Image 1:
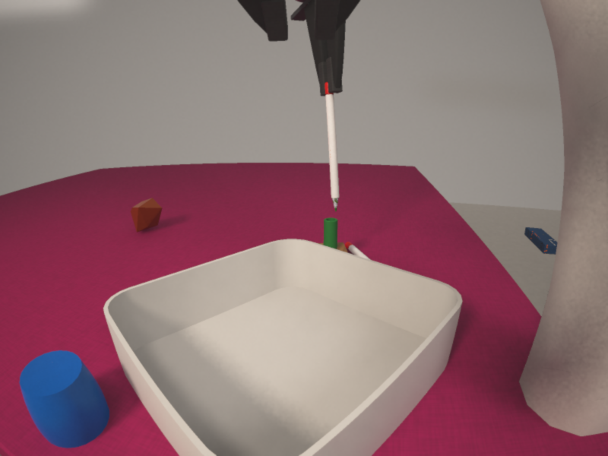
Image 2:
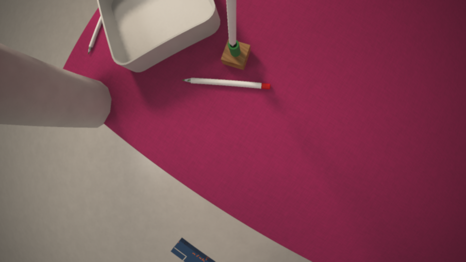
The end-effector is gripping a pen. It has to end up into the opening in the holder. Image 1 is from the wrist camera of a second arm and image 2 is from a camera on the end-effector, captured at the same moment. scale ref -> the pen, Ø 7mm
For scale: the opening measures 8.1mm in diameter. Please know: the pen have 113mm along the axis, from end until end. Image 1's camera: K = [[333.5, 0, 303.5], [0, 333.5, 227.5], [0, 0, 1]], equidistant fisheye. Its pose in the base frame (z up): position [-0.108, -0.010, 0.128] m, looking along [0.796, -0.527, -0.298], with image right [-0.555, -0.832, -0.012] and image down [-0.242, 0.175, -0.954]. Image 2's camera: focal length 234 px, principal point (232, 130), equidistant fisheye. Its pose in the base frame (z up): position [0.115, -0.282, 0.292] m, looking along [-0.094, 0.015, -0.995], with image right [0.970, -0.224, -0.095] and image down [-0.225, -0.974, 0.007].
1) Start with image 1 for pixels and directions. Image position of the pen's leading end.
(335, 211)
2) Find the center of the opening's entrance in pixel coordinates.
(330, 219)
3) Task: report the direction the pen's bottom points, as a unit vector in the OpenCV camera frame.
[0.06, 0.97, 0.23]
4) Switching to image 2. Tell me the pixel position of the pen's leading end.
(232, 46)
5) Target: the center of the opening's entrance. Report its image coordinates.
(233, 44)
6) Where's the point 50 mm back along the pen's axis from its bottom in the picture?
(232, 25)
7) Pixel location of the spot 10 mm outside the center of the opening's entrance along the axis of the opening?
(232, 41)
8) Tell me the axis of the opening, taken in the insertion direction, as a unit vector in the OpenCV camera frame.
[0.10, -0.01, 1.00]
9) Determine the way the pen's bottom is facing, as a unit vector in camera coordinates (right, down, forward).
[0.01, 0.01, 1.00]
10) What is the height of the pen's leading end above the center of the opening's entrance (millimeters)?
6.9 mm
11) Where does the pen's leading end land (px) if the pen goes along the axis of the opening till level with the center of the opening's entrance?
(233, 48)
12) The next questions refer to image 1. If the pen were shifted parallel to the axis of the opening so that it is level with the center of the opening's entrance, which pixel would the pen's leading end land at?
(335, 219)
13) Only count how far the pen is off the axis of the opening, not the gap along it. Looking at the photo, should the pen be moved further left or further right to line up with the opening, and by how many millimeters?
Further left, 4.5 mm
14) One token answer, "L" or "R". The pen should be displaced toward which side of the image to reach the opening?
L
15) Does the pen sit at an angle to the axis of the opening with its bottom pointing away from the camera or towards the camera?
Towards
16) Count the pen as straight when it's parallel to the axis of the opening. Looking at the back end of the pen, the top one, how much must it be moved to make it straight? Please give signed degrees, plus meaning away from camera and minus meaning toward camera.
-3.9°
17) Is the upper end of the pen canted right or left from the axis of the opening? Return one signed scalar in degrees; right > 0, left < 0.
-3.2
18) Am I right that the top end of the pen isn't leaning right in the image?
Yes
